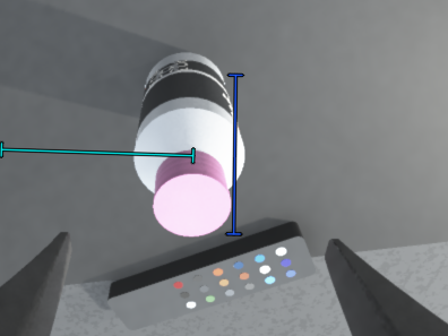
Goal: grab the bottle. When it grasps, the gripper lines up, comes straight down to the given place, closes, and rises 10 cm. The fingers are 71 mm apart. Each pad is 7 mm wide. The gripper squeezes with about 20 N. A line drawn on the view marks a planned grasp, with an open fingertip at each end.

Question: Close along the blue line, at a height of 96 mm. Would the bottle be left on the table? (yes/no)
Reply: yes
